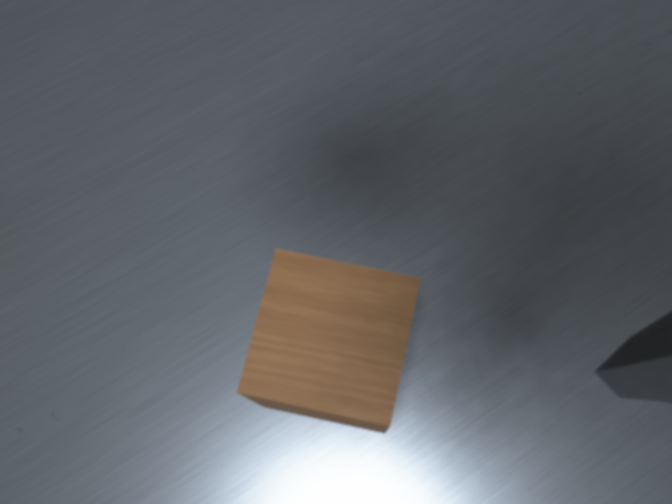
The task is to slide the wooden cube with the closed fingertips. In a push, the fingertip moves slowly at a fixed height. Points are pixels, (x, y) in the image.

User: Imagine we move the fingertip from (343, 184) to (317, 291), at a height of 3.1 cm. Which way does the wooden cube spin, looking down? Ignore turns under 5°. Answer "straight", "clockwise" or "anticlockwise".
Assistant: anticlockwise
